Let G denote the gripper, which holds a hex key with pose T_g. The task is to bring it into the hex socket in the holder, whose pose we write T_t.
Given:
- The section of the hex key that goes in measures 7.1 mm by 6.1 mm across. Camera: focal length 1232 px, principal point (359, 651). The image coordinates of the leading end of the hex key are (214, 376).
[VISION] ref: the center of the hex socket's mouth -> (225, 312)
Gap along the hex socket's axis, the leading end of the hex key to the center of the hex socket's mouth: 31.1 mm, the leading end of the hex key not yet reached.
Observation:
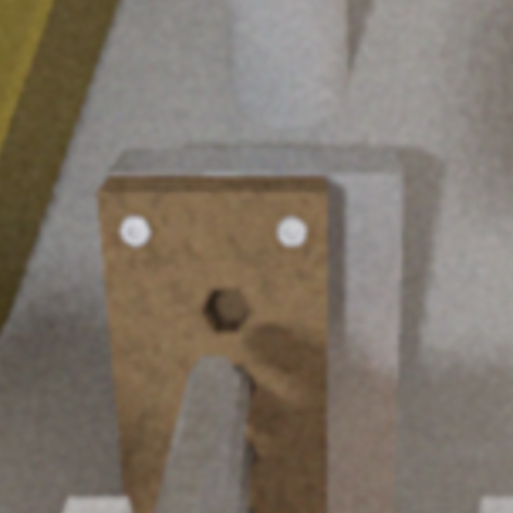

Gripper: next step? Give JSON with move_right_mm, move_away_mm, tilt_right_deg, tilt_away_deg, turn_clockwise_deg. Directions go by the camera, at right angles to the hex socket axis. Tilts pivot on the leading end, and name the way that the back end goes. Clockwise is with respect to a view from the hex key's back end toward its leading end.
{"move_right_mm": -0.1, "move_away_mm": -0.1, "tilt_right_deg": 0, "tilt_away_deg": 0, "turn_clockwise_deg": 0}
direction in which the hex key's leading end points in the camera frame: [-0.04, -0.51, 0.86]
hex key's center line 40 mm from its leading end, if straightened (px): (191, 495)
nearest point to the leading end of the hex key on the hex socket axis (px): (213, 375)
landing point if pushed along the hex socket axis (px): (226, 313)
